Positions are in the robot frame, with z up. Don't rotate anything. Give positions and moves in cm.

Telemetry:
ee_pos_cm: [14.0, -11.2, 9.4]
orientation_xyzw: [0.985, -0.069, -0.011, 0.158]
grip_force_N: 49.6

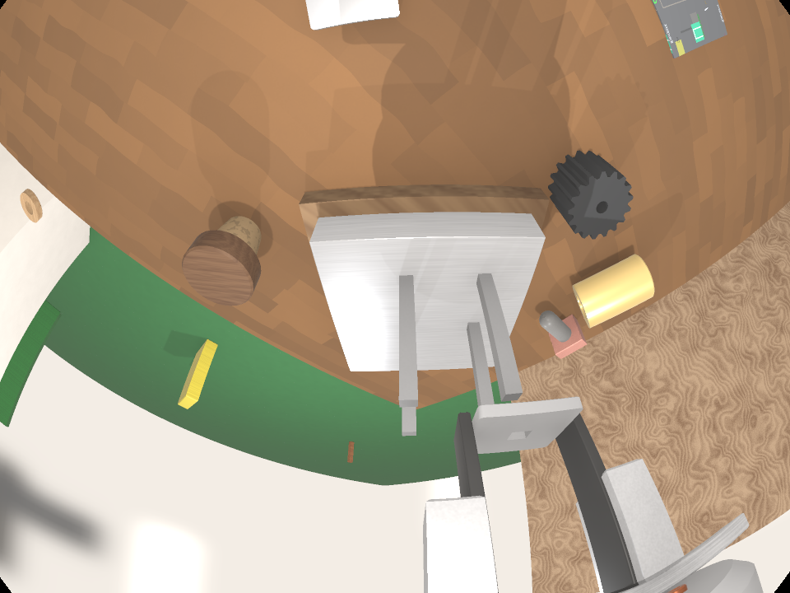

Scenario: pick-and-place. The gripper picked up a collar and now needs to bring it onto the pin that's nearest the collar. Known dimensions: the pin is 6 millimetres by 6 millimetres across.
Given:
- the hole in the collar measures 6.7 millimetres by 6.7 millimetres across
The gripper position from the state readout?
[14.0, -11.2, 9.4]
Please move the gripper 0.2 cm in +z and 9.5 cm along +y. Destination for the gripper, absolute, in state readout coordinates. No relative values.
[14.0, -1.7, 9.6]
